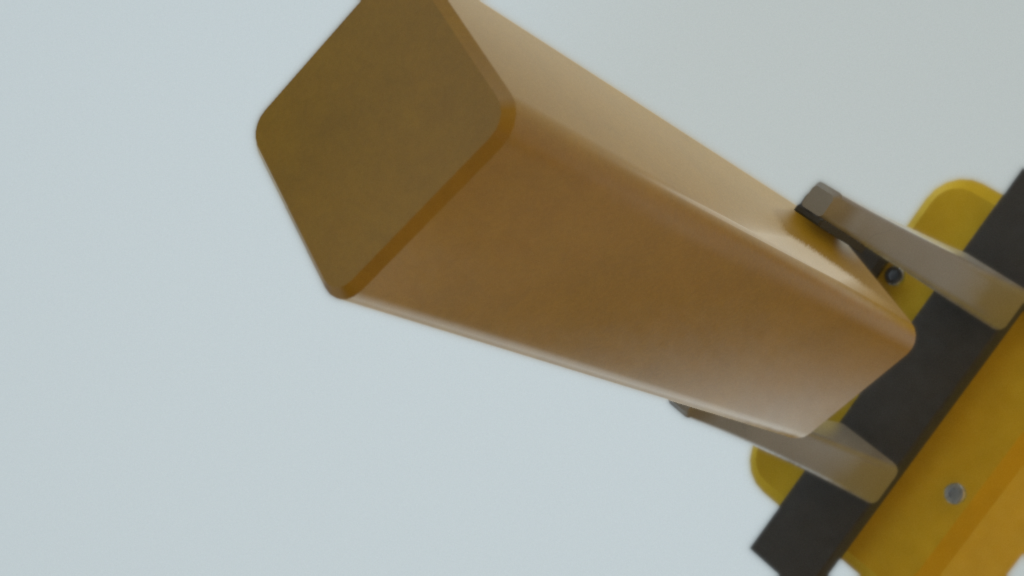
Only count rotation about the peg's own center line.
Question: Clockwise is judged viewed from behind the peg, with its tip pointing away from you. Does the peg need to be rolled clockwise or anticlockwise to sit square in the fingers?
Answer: Clockwise

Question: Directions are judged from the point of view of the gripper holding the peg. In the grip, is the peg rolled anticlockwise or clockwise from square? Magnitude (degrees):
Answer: Anticlockwise, 16°

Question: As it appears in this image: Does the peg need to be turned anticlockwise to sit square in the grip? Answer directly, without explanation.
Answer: Yes

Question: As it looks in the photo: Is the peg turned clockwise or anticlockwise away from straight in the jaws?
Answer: Clockwise
